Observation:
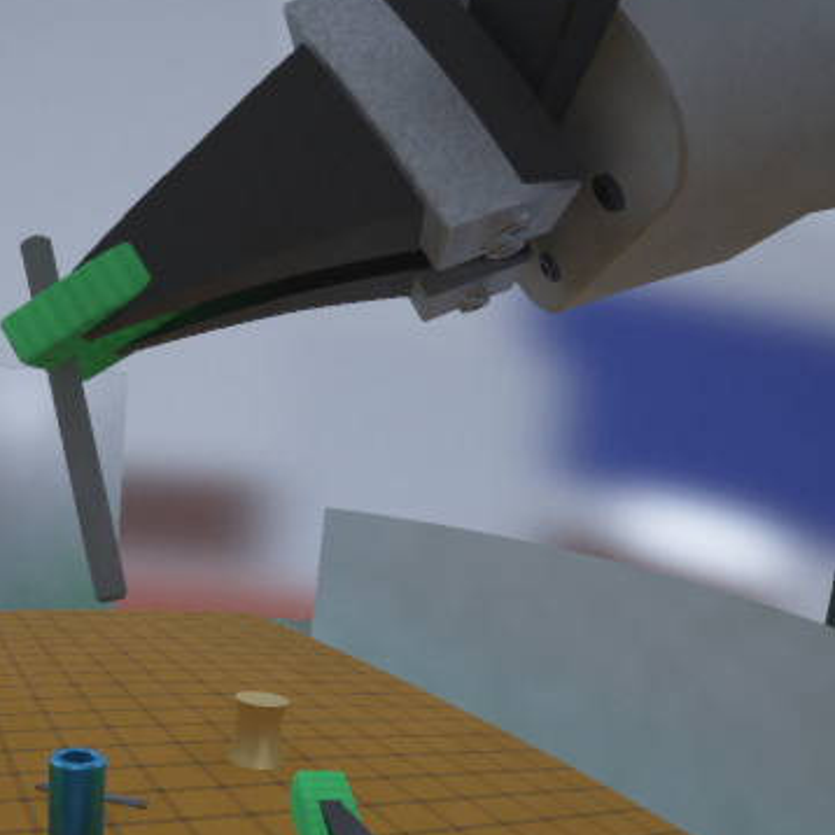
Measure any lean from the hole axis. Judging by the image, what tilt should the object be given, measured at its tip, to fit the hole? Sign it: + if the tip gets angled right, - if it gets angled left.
-15°
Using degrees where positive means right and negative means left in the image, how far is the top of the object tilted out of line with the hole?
-15°
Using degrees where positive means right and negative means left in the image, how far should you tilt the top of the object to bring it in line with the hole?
15°
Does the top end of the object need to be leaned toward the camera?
Yes
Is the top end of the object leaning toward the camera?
No
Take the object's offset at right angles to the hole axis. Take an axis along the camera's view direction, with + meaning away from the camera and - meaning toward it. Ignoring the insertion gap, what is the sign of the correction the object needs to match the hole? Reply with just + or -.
+
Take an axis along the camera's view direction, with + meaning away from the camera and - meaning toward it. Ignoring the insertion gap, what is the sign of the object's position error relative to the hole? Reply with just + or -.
-
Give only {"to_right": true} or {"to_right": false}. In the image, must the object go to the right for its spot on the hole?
{"to_right": false}
